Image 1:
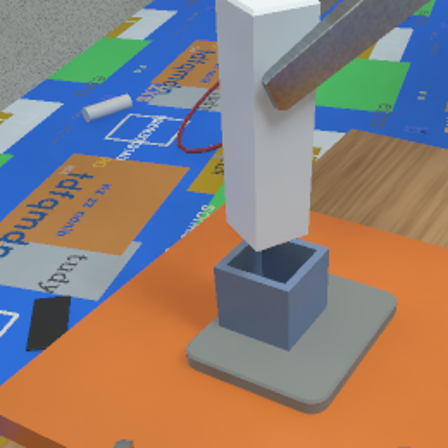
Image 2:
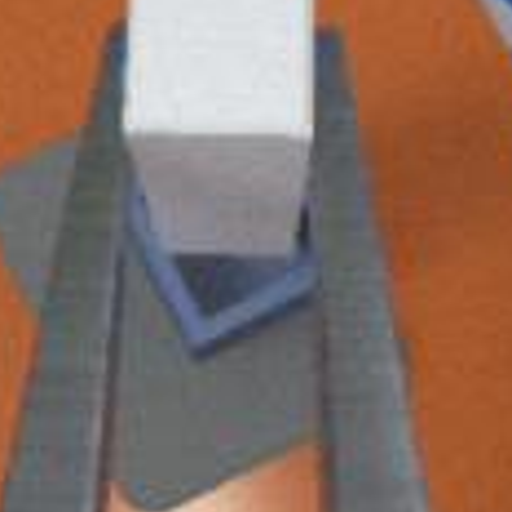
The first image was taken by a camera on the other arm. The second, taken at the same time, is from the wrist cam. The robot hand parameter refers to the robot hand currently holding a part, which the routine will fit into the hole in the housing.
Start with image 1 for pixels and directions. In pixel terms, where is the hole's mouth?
[272, 257]

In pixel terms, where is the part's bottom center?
[267, 230]

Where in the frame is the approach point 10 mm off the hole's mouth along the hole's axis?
[271, 233]

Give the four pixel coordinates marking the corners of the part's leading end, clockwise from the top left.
[230, 225], [276, 210], [304, 236], [257, 251]

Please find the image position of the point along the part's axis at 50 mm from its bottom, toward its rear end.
[267, 84]

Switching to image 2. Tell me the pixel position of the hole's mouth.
[234, 225]

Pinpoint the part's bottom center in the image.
[229, 192]

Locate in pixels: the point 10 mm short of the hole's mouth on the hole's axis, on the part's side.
[236, 212]

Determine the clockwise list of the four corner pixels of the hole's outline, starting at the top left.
[138, 194], [264, 132], [331, 255], [203, 321]

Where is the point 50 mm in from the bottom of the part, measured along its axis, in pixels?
[224, 102]

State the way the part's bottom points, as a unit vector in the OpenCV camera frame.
[-0.01, 0.39, 0.92]

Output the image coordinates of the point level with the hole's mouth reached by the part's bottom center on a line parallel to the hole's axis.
[226, 210]

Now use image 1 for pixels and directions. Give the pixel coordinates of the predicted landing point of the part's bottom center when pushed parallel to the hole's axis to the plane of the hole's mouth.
[268, 261]

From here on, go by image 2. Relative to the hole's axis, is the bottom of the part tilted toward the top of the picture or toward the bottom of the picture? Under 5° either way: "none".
none

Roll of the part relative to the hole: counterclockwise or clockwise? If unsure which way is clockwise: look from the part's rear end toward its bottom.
clockwise

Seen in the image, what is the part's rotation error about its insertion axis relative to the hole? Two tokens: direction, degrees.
clockwise 28.7

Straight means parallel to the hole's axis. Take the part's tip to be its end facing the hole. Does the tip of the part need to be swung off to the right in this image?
No.

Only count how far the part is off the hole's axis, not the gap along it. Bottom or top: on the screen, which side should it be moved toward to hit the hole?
bottom

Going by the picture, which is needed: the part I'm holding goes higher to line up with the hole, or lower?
lower
